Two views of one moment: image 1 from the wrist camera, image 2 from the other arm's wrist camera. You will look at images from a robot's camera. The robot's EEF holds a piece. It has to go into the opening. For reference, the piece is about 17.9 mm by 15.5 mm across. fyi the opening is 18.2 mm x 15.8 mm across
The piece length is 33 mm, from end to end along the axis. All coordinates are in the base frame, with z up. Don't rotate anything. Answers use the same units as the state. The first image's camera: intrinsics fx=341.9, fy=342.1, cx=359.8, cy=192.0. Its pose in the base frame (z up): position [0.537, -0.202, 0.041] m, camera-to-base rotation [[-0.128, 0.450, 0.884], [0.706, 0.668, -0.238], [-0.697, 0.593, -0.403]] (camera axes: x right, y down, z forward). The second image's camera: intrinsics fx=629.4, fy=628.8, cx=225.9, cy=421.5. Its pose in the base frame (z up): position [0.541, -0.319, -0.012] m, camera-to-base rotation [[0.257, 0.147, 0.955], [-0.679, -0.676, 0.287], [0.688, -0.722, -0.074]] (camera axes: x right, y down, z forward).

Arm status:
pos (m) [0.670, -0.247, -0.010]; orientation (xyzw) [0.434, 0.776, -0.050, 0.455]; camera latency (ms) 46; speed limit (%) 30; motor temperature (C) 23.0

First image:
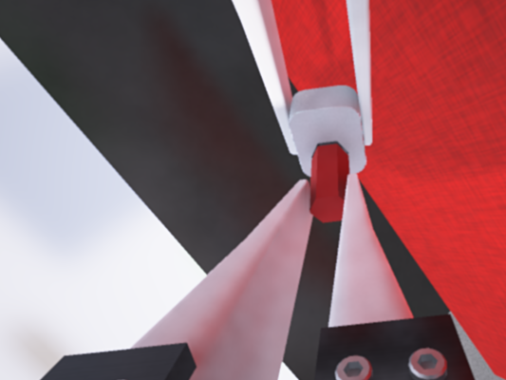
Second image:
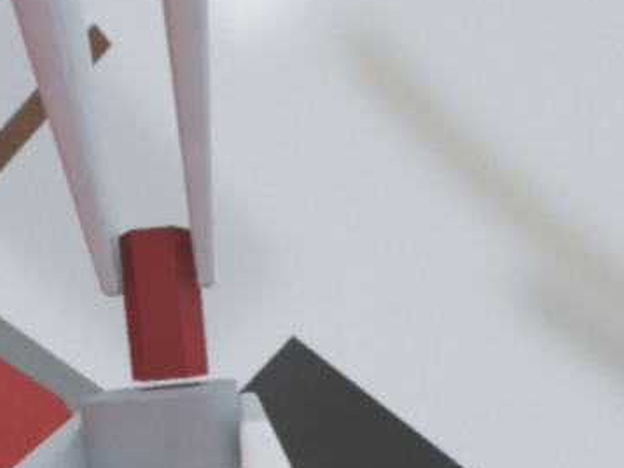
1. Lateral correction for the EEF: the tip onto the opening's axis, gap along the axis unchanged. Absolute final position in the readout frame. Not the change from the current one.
[0.670, -0.247, -0.010]
